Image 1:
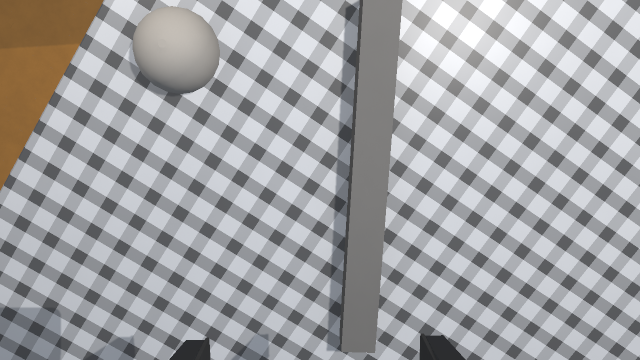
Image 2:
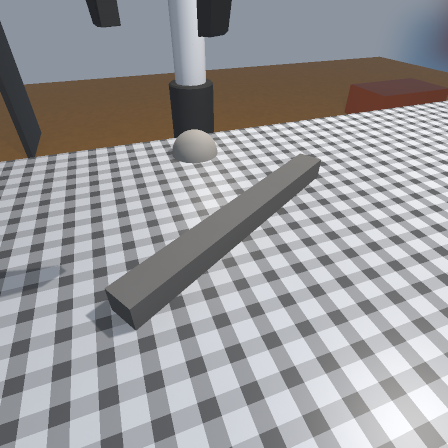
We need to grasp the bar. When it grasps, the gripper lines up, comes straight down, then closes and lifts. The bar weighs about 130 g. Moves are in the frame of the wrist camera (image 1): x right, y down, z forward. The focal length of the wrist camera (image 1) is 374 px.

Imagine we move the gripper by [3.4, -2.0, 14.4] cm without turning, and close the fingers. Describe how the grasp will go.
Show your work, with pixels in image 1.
Open fingertips: [311, 239] and [413, 238]
Their height above the table: 0.7 cm
Way in: clear.
The fingers overlap it by 1.4 cm from their tips.
Width at the pads: 2.6 cm
Once gripped, the pads press on it head-on.
Weight: about 130 g
Center of mass: [367, 182], 4.4 cm horizontally from the middle of where it's gripped
The pads can hold that.
Answer: It's held firmly, and lifts cleanly.

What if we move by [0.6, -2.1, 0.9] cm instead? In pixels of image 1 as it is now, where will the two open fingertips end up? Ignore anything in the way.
[232, 291] and [427, 288]
